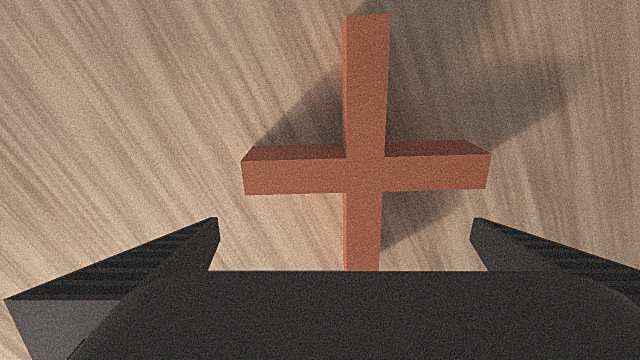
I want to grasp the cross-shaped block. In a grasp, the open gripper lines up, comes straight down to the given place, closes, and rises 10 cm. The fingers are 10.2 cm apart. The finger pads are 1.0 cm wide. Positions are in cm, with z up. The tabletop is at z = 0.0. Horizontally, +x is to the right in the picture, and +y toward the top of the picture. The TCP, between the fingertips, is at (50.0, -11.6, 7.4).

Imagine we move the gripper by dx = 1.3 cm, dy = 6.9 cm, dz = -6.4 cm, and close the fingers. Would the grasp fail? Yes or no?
No
